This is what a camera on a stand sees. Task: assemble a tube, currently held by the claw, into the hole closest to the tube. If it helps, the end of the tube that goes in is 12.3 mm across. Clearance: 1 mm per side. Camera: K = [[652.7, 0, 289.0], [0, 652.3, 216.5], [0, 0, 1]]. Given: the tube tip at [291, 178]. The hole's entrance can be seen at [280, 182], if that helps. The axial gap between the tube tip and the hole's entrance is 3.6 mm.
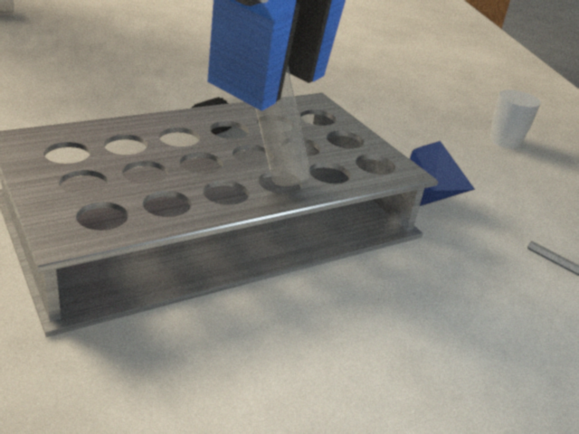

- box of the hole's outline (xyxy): [258, 171, 301, 193]
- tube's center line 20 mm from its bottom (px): [278, 119]
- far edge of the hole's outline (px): [281, 171]
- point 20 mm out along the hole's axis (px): [287, 126]
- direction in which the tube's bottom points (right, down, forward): [0.20, 0.87, 0.45]
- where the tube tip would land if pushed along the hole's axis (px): [290, 188]
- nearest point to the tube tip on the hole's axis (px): [281, 172]

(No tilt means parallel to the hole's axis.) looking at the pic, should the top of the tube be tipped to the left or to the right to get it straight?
right

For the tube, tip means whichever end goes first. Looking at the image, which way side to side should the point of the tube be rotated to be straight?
Left

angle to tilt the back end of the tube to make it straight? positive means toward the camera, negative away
+5.6°

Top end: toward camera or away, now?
away

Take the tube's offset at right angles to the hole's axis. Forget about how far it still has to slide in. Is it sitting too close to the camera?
Yes

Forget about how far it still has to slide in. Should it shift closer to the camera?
No
